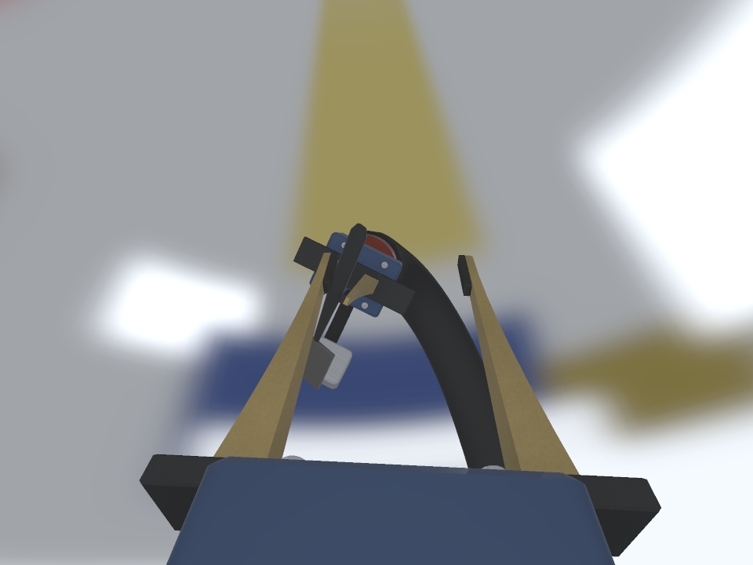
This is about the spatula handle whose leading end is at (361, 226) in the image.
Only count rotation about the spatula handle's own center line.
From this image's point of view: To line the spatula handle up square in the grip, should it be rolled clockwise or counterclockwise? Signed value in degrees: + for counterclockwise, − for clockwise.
17

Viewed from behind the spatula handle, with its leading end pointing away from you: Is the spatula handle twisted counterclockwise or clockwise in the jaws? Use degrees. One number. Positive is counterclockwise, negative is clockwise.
17

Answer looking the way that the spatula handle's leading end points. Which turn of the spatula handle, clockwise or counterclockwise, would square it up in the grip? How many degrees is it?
clockwise, 17°

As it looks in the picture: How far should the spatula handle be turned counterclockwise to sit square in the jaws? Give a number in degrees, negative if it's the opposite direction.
17
